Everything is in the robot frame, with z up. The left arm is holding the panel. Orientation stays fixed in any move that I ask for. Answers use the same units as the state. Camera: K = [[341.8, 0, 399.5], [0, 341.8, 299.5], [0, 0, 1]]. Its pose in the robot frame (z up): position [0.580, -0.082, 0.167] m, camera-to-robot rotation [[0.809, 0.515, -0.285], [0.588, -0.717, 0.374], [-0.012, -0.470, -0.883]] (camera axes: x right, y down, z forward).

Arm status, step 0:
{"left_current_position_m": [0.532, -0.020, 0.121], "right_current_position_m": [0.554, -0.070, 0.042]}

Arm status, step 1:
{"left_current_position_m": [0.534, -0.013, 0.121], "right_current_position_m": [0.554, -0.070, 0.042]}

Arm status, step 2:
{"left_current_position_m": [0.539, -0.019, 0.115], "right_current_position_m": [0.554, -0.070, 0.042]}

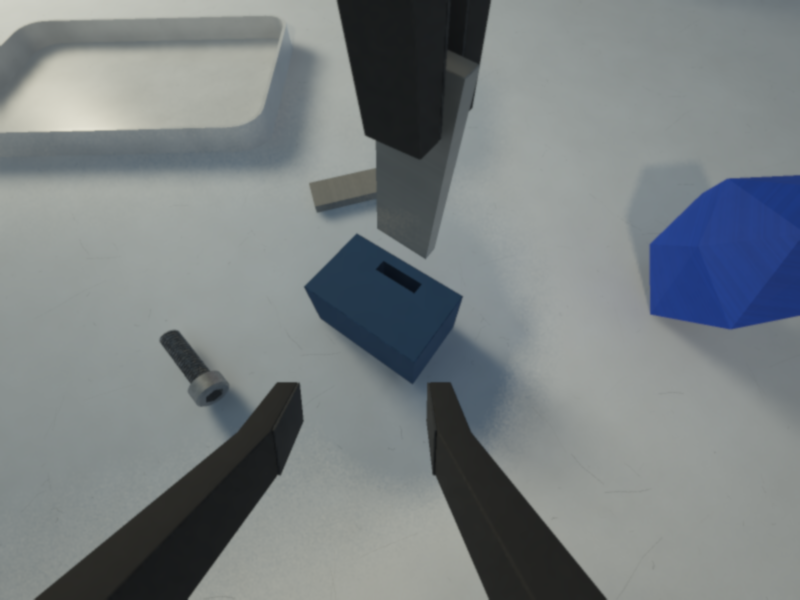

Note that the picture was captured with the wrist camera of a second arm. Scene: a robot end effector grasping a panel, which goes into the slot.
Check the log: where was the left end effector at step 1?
[0.534, -0.013, 0.121]
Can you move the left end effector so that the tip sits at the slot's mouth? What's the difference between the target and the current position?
[-0.005, 0.002, -0.033]
